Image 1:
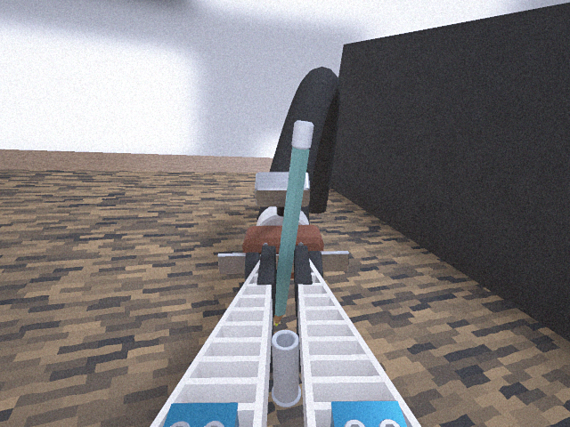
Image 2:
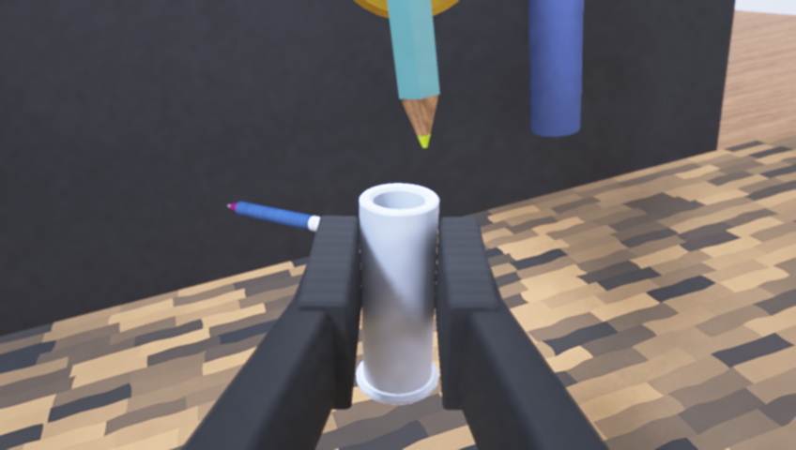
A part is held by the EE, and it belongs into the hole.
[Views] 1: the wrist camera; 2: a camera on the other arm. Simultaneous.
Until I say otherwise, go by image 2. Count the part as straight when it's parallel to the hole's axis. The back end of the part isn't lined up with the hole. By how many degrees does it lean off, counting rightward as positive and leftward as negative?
-8°
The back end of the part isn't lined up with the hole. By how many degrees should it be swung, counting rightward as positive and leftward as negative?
+8°
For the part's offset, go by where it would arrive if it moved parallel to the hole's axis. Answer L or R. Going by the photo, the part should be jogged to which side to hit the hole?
L
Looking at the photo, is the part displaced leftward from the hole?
No
